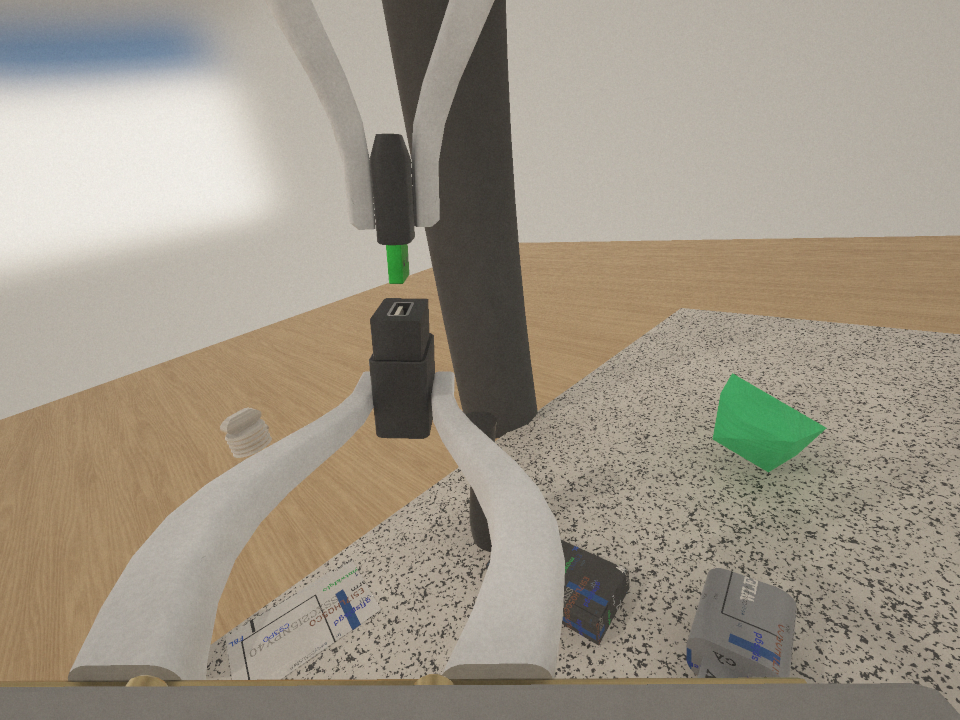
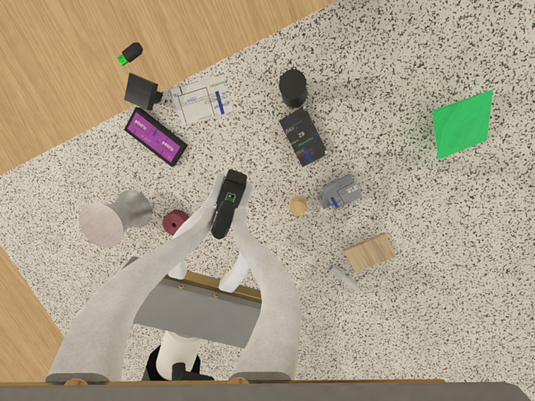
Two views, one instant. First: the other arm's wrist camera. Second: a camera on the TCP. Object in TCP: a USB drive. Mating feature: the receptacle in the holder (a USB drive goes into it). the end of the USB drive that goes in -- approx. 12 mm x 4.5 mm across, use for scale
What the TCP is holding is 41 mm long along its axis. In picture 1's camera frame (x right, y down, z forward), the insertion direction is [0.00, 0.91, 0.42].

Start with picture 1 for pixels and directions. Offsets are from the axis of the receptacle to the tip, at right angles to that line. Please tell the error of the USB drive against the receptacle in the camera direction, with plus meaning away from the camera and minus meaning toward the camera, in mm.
+1.9 mm
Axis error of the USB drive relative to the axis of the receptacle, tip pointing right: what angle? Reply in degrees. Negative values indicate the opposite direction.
1
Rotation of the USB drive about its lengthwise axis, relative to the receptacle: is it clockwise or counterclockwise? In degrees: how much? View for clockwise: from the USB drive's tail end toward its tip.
0°
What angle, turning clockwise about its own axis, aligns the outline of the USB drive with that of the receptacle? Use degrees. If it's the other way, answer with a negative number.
0
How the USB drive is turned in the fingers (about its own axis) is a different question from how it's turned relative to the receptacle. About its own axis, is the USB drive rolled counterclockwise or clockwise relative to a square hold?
clockwise
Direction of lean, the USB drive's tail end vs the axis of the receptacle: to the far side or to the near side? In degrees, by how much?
1° to the far side
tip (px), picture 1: [399, 279]
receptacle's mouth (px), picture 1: [401, 308]
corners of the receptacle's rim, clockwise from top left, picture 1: [396, 302], [411, 302], [405, 315], [389, 314]
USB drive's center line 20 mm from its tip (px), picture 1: [394, 213]
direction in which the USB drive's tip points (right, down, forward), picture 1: [0.01, 0.91, 0.41]
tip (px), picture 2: [228, 203]
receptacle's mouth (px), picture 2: [229, 201]
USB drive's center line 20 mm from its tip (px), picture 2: [224, 215]
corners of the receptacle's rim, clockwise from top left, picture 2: [228, 193], [234, 195], [229, 209], [223, 207]
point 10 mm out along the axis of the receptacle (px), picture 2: [227, 206]
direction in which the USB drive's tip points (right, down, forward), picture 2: [-0.01, -0.36, 0.93]
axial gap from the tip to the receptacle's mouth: 9.1 mm
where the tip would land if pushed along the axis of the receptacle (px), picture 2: [229, 199]
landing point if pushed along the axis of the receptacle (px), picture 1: [401, 306]
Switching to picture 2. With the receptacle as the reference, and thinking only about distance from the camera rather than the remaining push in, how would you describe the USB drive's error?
Closer to the camera than the target
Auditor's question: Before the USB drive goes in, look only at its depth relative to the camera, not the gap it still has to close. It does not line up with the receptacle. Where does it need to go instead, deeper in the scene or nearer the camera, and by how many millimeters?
Deeper in the scene, 1.9 mm
